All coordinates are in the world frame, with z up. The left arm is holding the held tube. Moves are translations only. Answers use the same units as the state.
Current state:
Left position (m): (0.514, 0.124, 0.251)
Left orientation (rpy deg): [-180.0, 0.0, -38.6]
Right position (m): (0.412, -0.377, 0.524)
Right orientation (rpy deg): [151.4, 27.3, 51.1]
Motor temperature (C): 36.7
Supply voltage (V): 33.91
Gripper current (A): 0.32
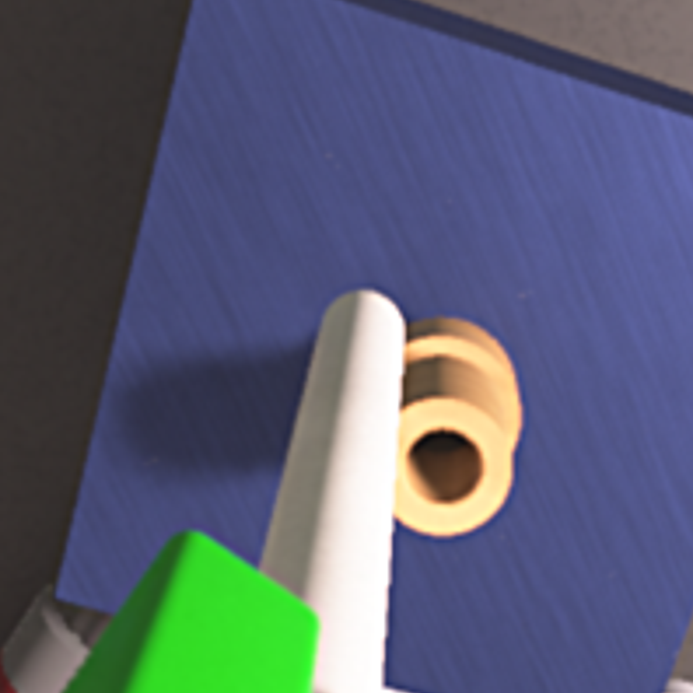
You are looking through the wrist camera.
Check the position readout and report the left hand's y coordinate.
0.124
